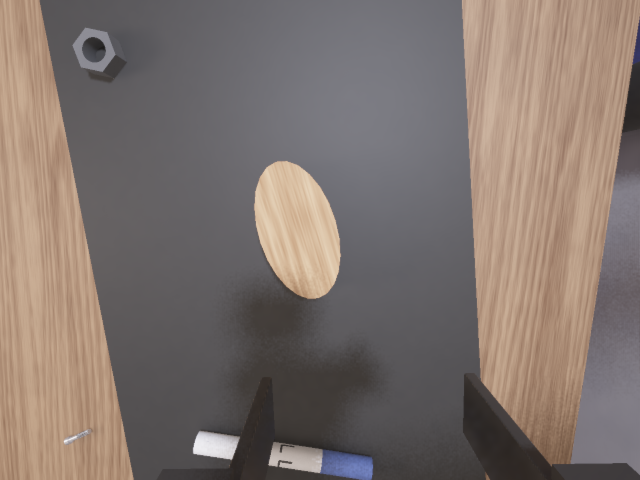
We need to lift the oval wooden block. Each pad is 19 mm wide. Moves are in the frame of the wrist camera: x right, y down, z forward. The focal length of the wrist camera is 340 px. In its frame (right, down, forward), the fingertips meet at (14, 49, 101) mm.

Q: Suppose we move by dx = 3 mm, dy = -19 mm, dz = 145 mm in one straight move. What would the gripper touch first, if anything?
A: The oval wooden block
